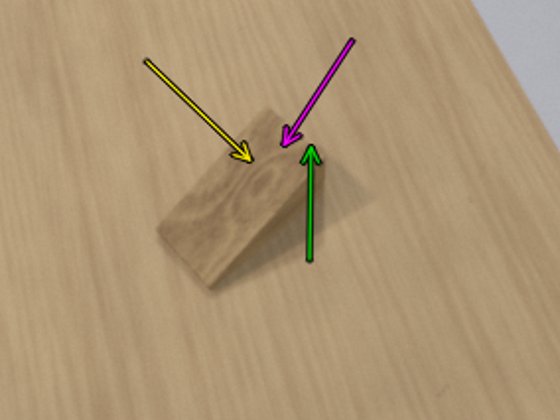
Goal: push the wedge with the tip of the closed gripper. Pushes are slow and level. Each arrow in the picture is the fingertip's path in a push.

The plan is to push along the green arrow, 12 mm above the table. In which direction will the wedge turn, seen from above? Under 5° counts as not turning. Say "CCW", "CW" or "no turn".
CCW
